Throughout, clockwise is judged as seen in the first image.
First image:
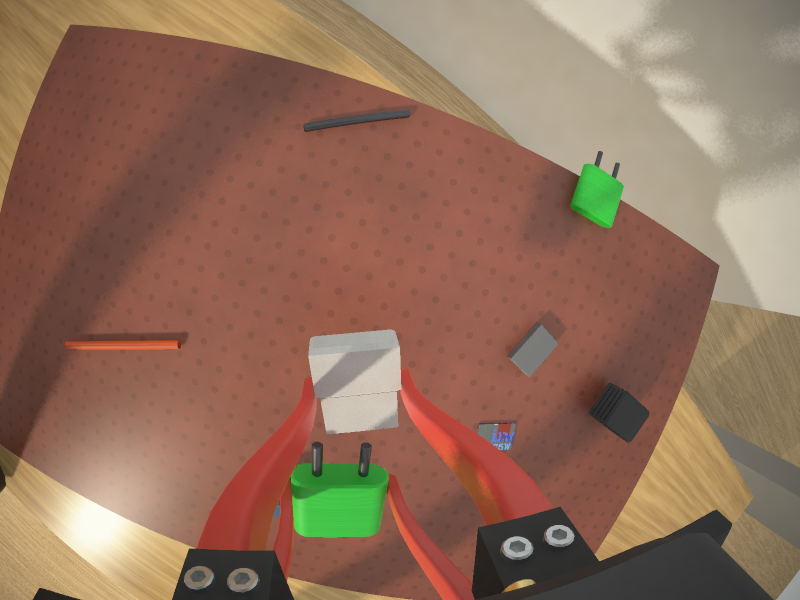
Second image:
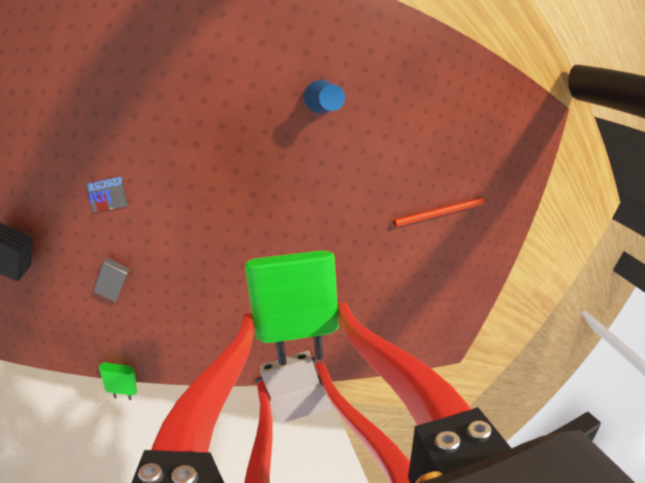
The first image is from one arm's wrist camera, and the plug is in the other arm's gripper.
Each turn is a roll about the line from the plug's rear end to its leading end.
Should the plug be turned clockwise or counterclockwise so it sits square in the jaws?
counterclockwise

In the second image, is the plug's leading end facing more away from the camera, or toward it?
away
